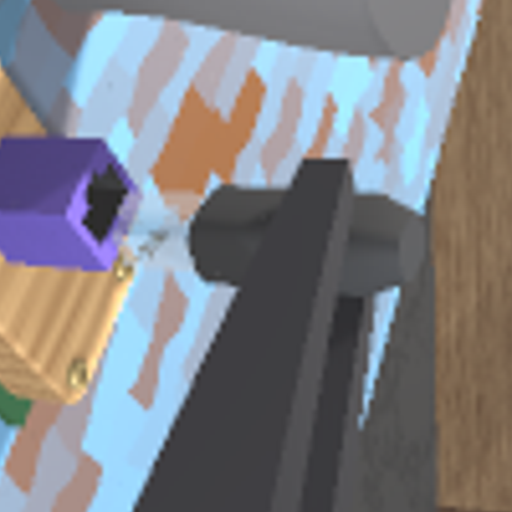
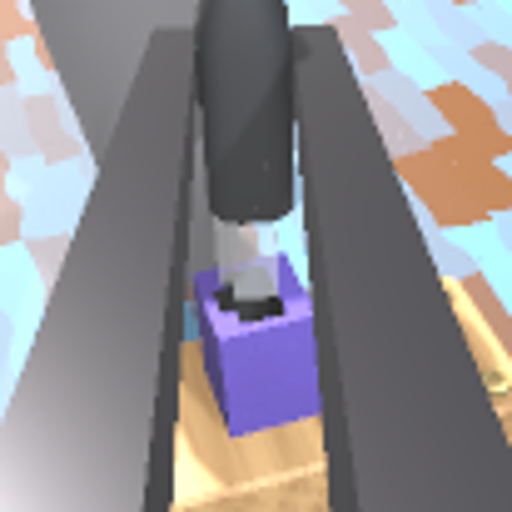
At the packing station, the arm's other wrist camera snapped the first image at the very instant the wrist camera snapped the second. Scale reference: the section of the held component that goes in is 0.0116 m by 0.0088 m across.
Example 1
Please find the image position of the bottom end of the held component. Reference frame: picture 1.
(133, 227)

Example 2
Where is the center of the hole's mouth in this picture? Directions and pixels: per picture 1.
(105, 205)

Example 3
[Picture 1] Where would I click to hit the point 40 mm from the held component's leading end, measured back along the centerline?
(356, 243)

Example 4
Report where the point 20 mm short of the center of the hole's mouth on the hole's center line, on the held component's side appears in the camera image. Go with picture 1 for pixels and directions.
(205, 210)

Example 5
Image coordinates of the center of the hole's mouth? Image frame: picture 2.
(253, 294)

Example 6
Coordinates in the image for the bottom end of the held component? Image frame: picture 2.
(256, 273)

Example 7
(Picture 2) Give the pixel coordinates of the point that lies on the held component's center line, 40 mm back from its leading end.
(243, 40)

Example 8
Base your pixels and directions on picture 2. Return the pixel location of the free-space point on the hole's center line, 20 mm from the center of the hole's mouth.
(243, 192)

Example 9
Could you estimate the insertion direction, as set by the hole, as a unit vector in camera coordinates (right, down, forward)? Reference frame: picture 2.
[0.08, 0.90, 0.44]

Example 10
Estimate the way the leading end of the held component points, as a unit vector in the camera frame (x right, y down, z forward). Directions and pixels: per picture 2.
[0.05, 0.90, 0.43]

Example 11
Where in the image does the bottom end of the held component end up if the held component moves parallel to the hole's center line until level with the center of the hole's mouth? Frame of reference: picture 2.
(260, 311)

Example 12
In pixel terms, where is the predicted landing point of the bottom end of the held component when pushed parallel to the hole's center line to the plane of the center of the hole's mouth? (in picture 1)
(95, 225)

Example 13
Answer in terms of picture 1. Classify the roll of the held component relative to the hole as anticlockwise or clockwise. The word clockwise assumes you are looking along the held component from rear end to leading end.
Clockwise

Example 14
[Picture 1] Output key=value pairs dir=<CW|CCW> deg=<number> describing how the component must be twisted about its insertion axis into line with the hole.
dir=CCW deg=16

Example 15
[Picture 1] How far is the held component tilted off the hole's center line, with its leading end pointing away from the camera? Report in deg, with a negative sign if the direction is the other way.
-1

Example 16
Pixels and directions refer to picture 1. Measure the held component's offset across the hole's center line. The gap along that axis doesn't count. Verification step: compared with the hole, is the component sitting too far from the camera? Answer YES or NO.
NO

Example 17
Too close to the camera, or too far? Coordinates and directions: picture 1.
Too close.
